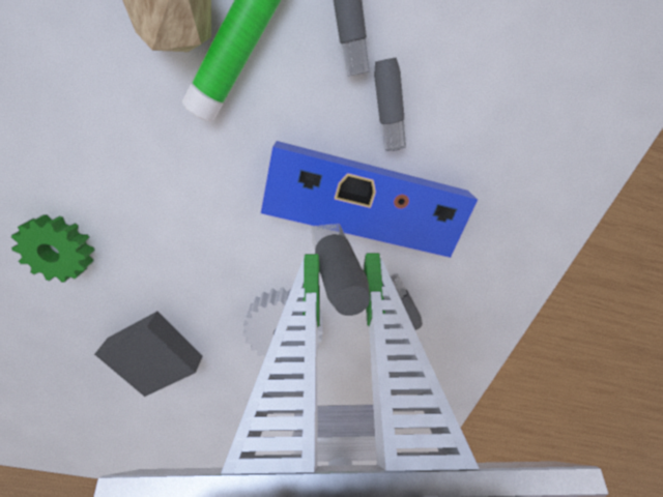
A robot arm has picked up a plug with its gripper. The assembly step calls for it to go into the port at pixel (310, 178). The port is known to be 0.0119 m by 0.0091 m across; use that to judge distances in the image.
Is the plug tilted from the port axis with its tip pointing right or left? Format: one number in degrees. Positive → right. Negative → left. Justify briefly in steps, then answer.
Tip at (325, 231)
30 mm back along its center line: (341, 272)
If it were straight, that would be at (325, 269)
The difference has a component of 16.4 px right
At about 2.97 px/mm, that's 16.4 / 2.97 = 5.5 mm
Its rear end leans asin(5.5 / 30) = 11° that way, so its tip points left
=> -11
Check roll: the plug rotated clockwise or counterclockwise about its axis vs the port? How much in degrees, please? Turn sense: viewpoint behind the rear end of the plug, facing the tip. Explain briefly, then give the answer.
Across its tip, its midline runs from (311, 233) to (339, 230)
Matched to the port, that would run from (311, 229) to (338, 233)
So it's rolled about 15° counterclockwise
=> counterclockwise, 15°
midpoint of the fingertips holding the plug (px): (341, 259)
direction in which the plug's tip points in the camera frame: [-0.19, -0.50, 0.85]
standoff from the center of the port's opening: 63.5 mm
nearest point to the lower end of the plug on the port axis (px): (303, 223)
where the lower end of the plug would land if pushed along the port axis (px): (325, 184)
